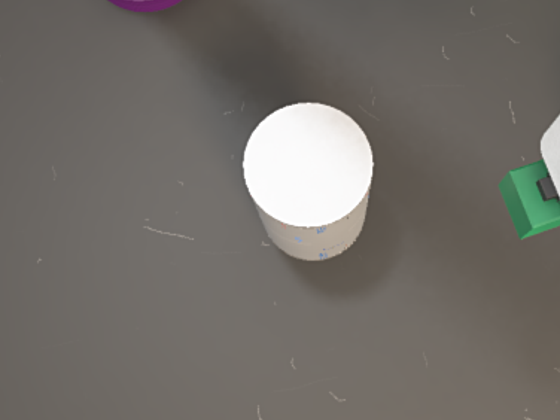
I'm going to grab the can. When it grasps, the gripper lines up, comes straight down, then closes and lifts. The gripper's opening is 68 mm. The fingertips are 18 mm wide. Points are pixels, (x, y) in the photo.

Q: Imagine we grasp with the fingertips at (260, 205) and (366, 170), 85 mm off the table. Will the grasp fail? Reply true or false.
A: true
